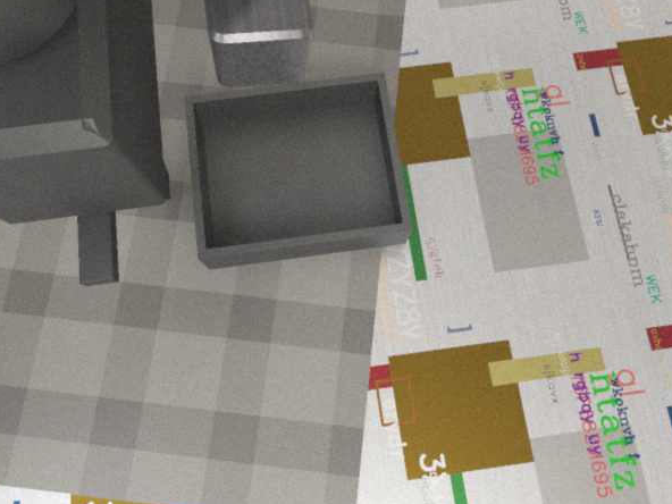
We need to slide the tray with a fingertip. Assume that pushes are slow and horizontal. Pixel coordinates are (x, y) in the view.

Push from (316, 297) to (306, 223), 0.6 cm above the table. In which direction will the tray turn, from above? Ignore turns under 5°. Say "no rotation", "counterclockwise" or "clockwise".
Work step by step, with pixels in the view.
In the view, it goes mostly up.
The center of mass is at (297, 174).
The push's line passes through the center of mass.
Pushing up, through the center of mass, slides it with almost no turn.
Answer: no rotation
